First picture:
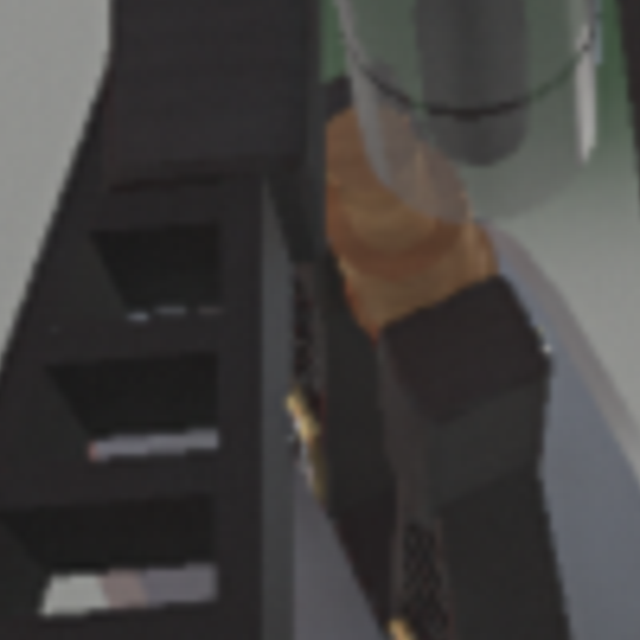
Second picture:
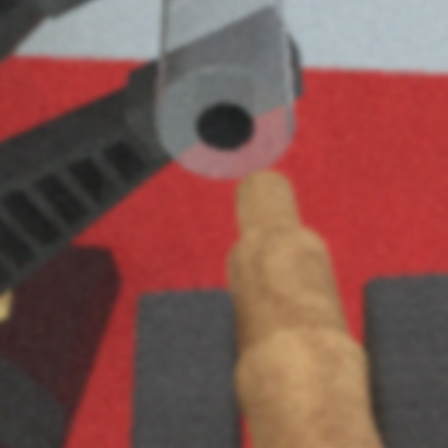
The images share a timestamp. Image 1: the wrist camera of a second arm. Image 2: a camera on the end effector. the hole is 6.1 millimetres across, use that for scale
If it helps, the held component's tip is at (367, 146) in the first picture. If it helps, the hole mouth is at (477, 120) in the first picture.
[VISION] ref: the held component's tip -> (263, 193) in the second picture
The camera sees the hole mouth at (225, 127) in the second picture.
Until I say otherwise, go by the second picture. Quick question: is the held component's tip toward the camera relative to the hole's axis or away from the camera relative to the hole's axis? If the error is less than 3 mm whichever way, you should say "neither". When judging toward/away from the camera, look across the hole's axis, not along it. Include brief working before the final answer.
The second picture: leading end at (263, 193), hole at (225, 127)
The first picture: leading end at (367, 146), hole at (477, 120)
Let g be the gap along the axis, d the offset away from the second picture's camera, and s the offset to the right in the second picture
s ≈ 3.6 mm
In the second picture it looks 6.5 mm out along the axis: 0.61 g + 0.79 d - 0.02 s = 6.5
In the first picture it looks -6.8 mm across the axis (right is positive): -0.89 d - 0.45 s = -6.8
Solving: g = 3.2 mm, d = 5.8 mm
Answer: away
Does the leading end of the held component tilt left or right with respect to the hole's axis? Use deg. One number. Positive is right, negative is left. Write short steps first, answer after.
Leading end at (263, 193)
30 mm back along its center line: (305, 402)
If it were straight, that would be at (274, 431)
The difference has a component of 31.2 px right
At about 11.95 px/mm, that's 31.2 / 11.95 = 2.6 mm
Its tail end leans asin(2.6 / 30) = 5° that way, so its leading end points left
Answer: -5
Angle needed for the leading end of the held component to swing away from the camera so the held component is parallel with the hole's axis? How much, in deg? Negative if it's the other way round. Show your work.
If it were straight, the held component would be seen about 41° from end-on
It's seen about 35° from end-on
Its tail end leans 41 - 35 = 6° toward the camera, so its leading end points away from the camera
Answer: -6
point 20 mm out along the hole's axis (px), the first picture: (488, 263)
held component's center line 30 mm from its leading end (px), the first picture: (427, 285)
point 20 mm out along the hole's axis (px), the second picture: (227, 271)
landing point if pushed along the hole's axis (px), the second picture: (262, 172)
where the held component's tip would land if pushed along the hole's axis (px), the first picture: (362, 120)
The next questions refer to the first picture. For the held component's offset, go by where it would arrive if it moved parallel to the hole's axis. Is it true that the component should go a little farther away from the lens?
No
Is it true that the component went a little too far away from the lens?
Yes
